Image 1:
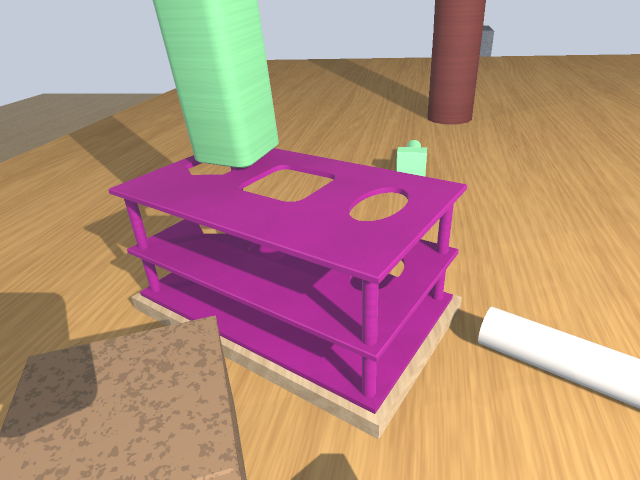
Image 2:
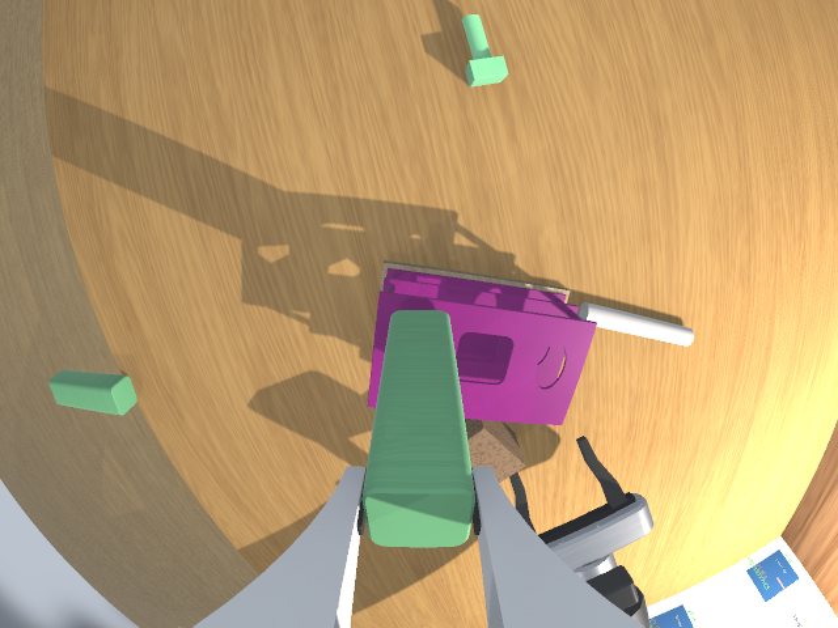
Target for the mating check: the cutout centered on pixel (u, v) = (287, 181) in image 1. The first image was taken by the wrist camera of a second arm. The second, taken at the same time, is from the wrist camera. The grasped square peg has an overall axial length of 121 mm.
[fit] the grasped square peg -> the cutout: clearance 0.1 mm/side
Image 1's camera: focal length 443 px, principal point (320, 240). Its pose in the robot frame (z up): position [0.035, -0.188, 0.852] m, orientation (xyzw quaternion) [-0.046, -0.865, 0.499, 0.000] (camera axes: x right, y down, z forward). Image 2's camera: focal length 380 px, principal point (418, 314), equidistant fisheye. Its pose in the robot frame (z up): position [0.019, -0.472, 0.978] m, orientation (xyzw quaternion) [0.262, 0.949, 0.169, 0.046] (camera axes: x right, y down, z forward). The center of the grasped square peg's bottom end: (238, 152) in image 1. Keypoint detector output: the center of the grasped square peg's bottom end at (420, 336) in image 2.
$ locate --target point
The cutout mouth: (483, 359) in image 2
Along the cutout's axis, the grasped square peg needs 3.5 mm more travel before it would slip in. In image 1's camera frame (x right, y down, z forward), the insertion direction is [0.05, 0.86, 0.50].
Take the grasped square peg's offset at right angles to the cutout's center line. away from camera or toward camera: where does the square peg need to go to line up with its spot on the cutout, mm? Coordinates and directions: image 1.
toward camera, 35.3 mm
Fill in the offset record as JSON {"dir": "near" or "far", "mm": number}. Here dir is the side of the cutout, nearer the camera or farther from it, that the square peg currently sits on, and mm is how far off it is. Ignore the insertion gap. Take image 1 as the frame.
{"dir": "far", "mm": 35.3}
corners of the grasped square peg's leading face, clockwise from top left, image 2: (391, 311), (448, 311), (446, 359), (393, 359)
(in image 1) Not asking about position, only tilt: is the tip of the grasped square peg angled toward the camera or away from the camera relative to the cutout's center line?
away
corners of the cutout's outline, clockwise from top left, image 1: (232, 187), (281, 163), (340, 175), (295, 204)
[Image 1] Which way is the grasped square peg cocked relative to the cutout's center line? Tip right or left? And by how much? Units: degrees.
right, 3°
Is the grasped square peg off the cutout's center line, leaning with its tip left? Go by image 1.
no
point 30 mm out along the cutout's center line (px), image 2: (491, 385)
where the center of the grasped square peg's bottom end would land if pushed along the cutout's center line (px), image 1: (238, 158)
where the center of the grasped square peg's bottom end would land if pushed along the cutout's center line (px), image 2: (420, 333)
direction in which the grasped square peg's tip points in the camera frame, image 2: [0.01, -0.42, 0.91]
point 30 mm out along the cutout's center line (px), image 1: (281, 110)
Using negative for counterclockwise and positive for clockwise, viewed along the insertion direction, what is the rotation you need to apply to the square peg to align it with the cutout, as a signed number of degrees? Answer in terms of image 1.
+8°
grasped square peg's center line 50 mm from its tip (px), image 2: (419, 389)
